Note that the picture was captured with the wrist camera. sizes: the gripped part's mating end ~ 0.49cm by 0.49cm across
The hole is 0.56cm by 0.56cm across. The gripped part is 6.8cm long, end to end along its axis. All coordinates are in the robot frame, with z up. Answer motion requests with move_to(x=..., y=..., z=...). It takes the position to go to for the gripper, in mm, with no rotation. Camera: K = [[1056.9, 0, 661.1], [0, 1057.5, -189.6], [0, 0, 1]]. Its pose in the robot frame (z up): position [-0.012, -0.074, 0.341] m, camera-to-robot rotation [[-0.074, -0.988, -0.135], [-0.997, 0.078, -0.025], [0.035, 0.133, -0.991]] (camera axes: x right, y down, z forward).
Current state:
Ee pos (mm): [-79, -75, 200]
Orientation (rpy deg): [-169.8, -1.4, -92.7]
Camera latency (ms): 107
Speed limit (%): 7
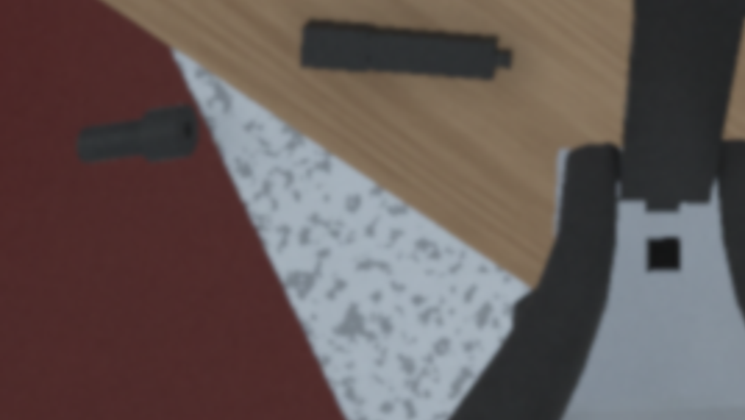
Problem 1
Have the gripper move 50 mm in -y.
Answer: move_to(x=-79, y=-125, z=200)

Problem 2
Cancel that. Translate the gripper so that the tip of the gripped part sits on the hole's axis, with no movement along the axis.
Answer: move_to(x=-77, y=-75, z=198)
